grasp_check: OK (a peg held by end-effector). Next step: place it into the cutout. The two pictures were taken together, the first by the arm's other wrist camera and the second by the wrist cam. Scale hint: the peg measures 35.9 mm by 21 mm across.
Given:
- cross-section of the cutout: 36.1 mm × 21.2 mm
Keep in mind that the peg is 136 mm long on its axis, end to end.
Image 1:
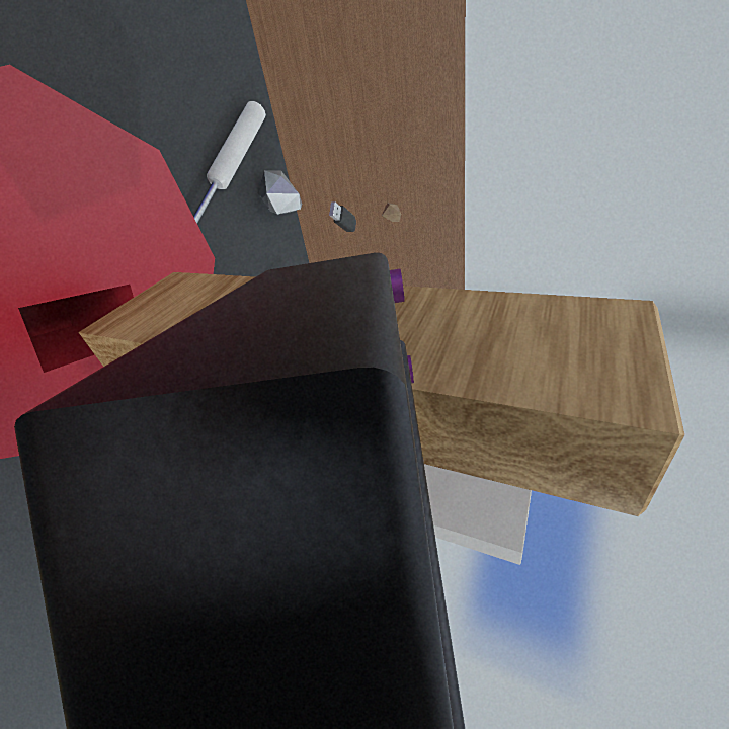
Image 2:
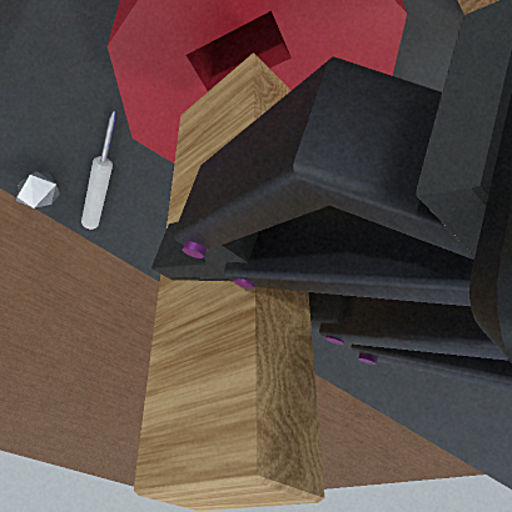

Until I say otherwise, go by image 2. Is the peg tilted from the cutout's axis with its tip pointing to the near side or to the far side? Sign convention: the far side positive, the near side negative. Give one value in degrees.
0
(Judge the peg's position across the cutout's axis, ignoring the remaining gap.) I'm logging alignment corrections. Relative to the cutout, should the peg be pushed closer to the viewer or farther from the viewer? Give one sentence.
It should be pushed closer to the viewer.
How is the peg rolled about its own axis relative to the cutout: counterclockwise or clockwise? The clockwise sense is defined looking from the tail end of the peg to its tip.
Counterclockwise
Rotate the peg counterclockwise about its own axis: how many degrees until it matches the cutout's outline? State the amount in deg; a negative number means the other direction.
-17
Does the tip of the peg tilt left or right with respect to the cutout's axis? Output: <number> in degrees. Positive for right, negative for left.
+1
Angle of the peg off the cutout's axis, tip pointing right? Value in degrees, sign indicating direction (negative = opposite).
+1
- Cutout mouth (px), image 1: [90, 324]
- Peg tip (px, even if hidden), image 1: [145, 327]
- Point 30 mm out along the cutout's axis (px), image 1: [148, 334]
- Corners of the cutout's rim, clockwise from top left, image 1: [18, 308], [129, 283], [144, 337], [43, 372]
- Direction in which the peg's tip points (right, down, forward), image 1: [-0.91, -0.14, 0.40]
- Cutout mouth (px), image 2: [238, 56]
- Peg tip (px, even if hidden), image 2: [234, 102]
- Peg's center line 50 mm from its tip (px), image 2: [231, 201]
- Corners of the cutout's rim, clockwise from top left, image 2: [185, 55], [271, 10], [291, 58], [210, 95]
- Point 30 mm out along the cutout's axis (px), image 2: [238, 103]
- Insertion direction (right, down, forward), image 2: [0.08, -0.82, 0.57]
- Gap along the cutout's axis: 26.6 mm
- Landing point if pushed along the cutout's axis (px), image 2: [235, 61]
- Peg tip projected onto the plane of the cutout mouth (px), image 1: [94, 320]
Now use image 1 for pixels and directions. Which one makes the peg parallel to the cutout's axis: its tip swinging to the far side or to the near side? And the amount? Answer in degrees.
Far side, 1 deg
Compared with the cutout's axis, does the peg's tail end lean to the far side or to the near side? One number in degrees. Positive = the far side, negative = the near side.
+1
